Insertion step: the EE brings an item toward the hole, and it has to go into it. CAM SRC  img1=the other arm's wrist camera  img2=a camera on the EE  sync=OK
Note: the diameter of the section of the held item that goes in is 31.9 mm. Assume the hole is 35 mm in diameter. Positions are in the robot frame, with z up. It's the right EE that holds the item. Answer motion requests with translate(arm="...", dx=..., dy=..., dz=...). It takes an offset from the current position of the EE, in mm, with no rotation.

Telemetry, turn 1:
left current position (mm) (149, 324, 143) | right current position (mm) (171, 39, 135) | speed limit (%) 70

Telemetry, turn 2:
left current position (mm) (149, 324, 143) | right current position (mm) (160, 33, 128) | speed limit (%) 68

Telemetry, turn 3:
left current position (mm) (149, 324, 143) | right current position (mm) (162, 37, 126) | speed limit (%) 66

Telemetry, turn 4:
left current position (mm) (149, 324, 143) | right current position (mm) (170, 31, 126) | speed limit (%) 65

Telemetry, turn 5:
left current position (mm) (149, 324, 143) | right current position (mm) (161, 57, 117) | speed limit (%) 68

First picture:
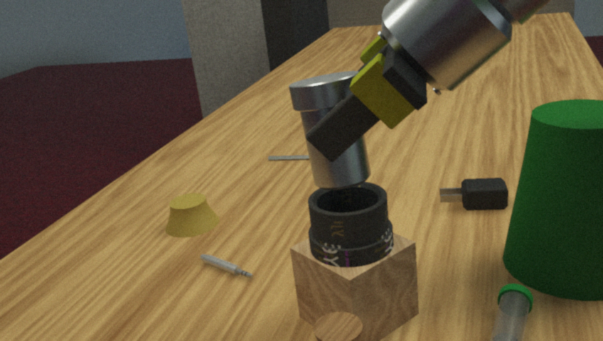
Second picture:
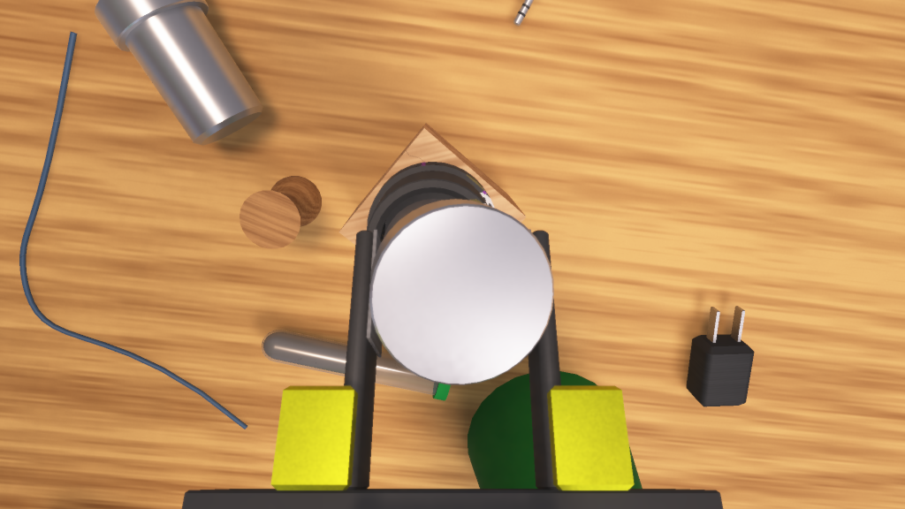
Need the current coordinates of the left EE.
(149, 324, 143)
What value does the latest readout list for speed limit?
68%
